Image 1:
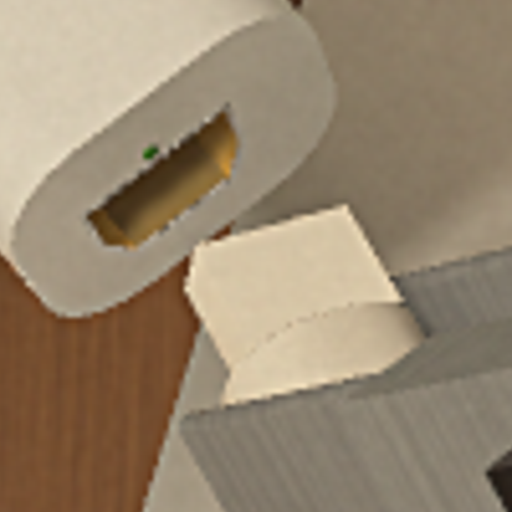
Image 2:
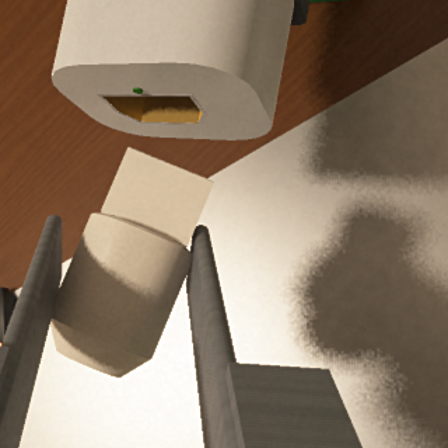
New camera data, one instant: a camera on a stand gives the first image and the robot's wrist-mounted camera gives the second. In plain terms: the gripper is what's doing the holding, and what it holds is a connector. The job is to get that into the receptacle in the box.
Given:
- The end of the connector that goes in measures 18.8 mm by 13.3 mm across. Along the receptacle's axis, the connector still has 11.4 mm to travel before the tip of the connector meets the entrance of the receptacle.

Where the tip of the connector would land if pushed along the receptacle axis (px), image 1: (200, 191)
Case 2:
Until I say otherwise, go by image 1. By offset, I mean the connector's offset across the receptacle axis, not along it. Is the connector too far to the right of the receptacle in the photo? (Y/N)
Y
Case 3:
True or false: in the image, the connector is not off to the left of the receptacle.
True
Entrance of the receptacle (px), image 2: (156, 109)
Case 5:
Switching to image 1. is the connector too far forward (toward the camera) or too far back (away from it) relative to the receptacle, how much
too far back, 5.8 mm
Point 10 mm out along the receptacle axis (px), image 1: (223, 249)
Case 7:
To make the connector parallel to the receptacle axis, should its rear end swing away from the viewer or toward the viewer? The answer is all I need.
Away
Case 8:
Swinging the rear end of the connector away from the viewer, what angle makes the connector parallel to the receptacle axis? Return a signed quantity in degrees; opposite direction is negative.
+6
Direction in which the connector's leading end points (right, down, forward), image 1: [-0.50, -0.79, 0.36]
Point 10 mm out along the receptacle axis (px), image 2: (147, 156)
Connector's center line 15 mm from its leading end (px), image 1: (319, 362)
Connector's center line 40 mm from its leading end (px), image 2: (95, 346)
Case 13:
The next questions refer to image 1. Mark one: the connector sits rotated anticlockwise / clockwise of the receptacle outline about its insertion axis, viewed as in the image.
clockwise
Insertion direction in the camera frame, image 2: [0.20, -0.98, 0.07]
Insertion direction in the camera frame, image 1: [-0.65, -0.71, 0.26]
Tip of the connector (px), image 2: (169, 171)
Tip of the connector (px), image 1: (261, 260)
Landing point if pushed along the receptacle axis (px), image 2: (179, 120)
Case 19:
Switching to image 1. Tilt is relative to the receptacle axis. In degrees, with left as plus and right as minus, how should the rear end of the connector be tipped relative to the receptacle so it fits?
-10°
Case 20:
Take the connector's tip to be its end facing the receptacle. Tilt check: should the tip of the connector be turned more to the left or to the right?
left
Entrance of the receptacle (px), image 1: (169, 187)
